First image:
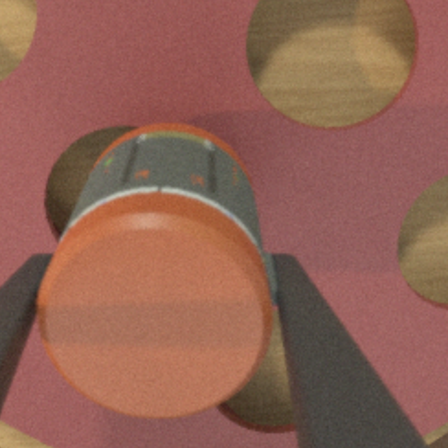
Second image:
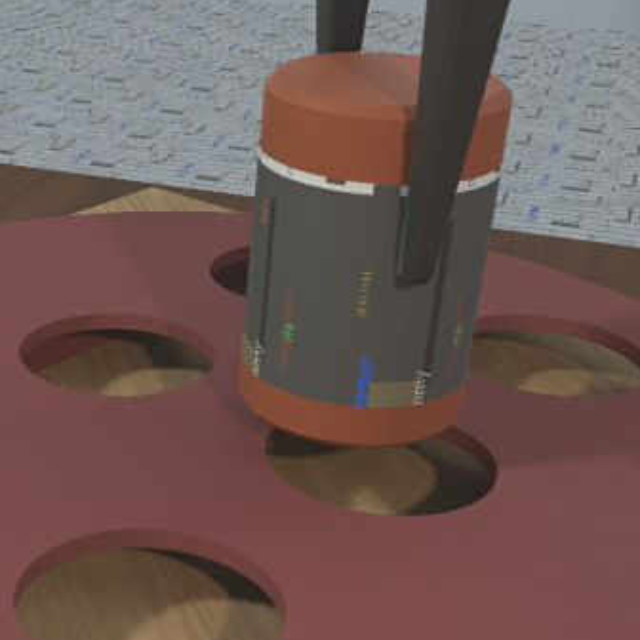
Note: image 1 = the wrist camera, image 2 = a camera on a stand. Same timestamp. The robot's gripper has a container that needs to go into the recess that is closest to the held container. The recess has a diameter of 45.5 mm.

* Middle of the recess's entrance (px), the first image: (125, 206)
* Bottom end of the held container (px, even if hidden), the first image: (170, 202)
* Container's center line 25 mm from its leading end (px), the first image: (164, 240)
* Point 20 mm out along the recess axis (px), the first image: (117, 234)
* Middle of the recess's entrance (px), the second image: (379, 456)
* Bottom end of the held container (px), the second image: (347, 401)
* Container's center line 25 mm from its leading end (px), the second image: (361, 287)
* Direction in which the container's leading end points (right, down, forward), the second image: [-0.01, 0.87, 0.48]
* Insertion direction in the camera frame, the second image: [-0.01, 0.87, 0.48]
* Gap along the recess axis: 6.3 mm
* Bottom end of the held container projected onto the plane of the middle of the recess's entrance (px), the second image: (344, 428)
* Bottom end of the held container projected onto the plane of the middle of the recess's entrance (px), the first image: (171, 194)
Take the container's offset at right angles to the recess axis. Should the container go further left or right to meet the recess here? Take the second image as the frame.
right
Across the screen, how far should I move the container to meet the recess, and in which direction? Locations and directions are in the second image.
7.7 mm to the right
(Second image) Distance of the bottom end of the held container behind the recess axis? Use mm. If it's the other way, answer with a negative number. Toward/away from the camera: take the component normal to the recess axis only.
10.4
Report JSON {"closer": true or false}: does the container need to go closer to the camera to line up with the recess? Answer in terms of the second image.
{"closer": true}
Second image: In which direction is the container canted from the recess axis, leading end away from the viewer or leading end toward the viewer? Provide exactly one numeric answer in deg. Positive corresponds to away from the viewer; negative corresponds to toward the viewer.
0.0
